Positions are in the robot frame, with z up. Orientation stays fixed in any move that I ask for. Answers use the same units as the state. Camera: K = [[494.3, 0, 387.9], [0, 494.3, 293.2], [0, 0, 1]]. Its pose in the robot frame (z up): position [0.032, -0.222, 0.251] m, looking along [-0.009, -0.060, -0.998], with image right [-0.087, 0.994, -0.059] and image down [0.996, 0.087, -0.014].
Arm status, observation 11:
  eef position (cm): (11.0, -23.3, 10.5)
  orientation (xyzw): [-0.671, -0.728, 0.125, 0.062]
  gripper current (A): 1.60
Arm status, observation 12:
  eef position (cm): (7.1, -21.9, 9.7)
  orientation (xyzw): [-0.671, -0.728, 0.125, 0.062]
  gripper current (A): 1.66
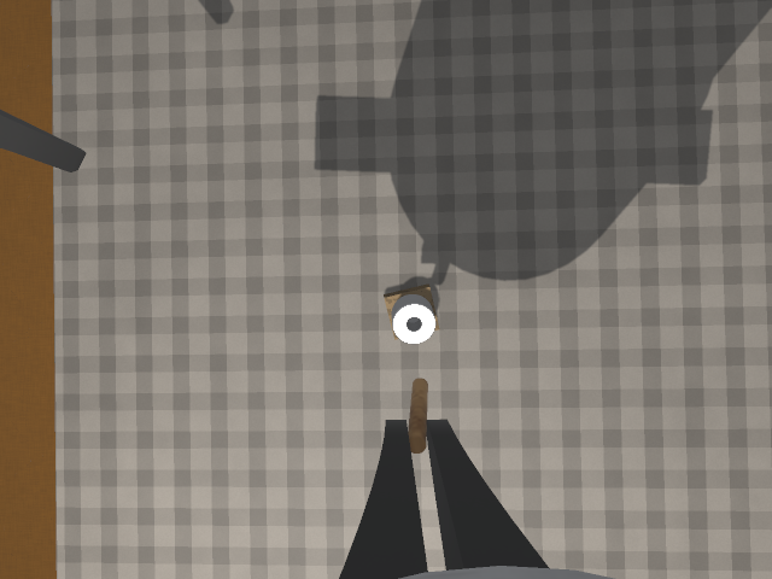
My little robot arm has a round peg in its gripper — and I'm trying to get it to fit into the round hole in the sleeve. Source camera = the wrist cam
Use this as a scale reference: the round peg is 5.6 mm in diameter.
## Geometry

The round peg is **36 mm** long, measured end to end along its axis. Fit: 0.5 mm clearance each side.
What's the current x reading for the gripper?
7.1
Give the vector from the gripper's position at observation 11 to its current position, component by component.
(-3.9, 1.4, -0.8)
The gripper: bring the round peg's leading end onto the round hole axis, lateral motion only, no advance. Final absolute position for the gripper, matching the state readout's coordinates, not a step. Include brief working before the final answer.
Now at (7.1, -21.9, 9.7)
Move by (-0.4, 0.1, 0.1)
x: 7.1 - 0.4 = 6.7
y: -21.9 + 0.1 = -21.8
z: 9.7 + 0.1 = 9.8
Final answer: (6.7, -21.8, 9.8)
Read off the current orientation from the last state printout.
[-0.671, -0.728, 0.125, 0.062]
